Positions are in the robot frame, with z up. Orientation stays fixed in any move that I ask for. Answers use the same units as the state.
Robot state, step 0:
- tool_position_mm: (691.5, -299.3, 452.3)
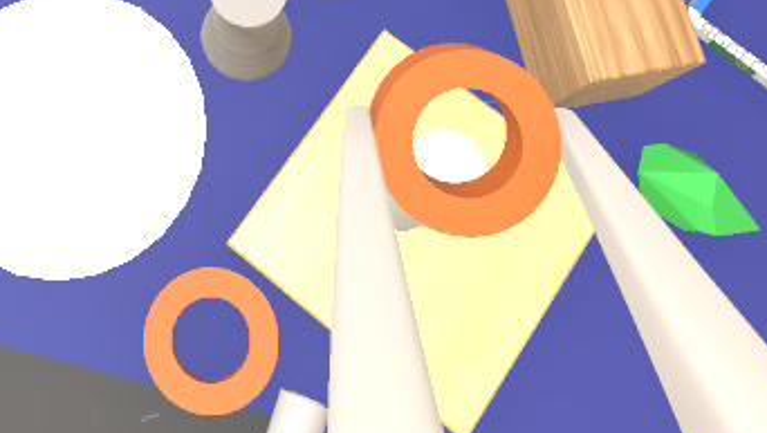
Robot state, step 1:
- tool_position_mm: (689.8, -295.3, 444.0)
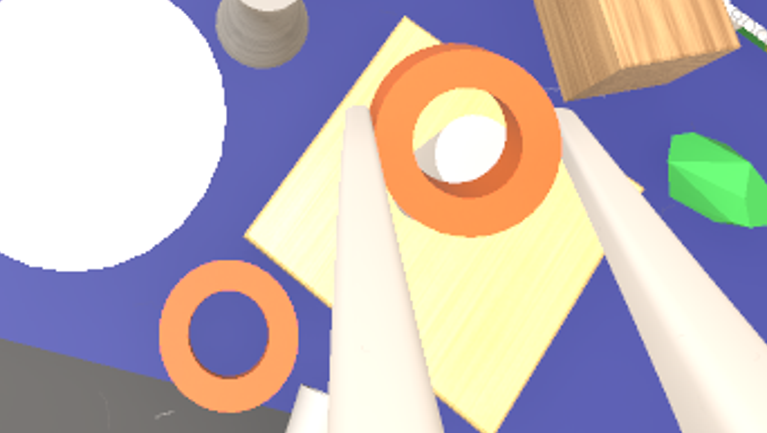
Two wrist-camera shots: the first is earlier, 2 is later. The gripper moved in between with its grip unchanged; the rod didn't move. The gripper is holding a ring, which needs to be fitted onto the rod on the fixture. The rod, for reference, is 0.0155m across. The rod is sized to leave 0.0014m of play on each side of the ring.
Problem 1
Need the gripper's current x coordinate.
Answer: 689.8 mm

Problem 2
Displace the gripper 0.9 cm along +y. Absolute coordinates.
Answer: (689.8, -286.3, 444.0)
